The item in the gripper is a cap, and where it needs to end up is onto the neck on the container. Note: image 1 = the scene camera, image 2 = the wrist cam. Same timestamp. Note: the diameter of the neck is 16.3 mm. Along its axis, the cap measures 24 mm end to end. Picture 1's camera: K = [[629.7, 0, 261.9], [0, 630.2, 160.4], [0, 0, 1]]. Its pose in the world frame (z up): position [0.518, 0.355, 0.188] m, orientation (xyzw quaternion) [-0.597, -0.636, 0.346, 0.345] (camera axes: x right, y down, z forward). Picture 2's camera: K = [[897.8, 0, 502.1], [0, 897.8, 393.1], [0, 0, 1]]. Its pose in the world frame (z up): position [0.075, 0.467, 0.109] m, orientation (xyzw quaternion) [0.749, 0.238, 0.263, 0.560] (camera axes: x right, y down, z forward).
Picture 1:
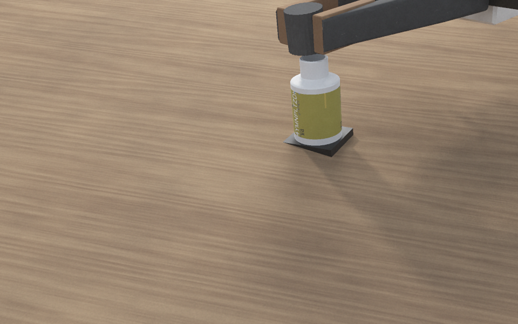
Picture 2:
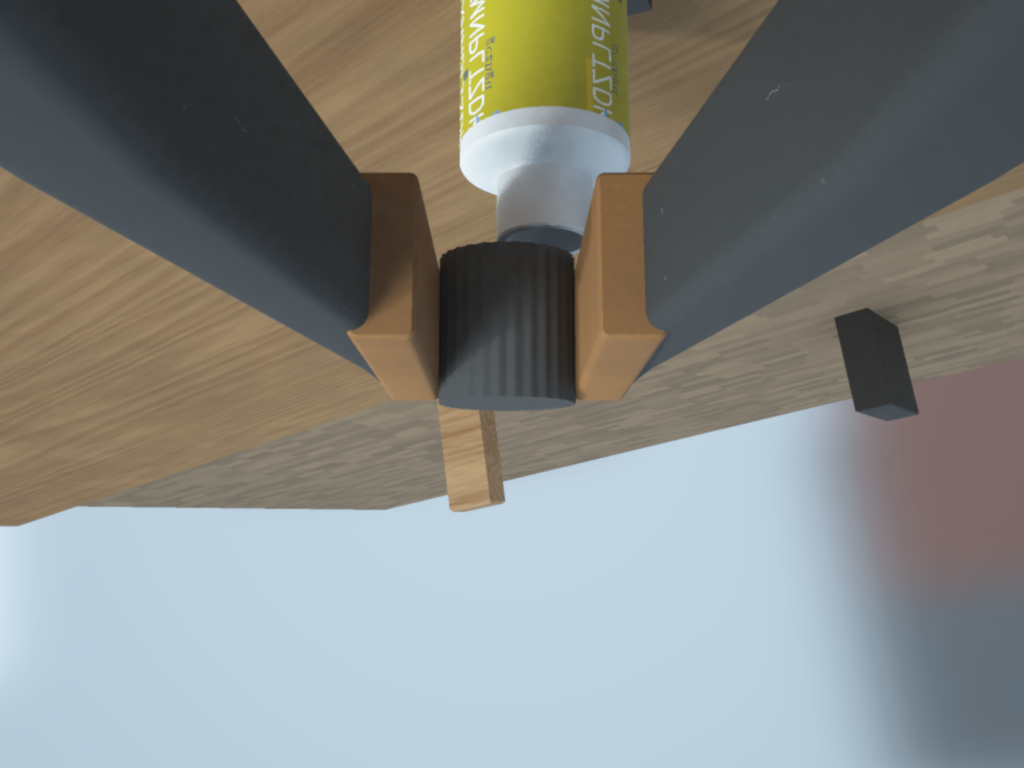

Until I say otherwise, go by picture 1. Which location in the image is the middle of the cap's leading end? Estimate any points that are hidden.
(307, 48)
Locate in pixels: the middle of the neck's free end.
(313, 57)
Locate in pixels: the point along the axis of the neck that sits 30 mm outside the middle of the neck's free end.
(310, 5)
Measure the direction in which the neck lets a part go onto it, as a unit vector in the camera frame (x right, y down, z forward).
[0.09, 0.88, 0.46]
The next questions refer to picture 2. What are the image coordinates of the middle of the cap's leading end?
(507, 260)
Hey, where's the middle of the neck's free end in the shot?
(545, 242)
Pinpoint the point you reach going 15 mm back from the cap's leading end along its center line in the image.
(507, 350)
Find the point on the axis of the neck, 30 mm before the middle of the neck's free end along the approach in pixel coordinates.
(546, 419)
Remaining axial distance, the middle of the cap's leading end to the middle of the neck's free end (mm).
4 mm
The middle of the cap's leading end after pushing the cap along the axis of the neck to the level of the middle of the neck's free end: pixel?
(507, 239)
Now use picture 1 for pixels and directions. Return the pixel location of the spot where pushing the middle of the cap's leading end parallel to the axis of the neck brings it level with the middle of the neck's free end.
(308, 54)
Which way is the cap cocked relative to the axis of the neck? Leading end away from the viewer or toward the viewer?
away
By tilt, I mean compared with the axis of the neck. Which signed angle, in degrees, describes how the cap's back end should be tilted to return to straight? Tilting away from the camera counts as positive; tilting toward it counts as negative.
+2.6°
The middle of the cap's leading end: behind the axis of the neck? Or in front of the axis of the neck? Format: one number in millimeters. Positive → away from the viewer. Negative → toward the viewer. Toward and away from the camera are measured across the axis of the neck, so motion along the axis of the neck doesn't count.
6
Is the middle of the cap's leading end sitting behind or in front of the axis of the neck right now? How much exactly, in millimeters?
behind, 6 mm
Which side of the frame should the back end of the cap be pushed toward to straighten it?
Right
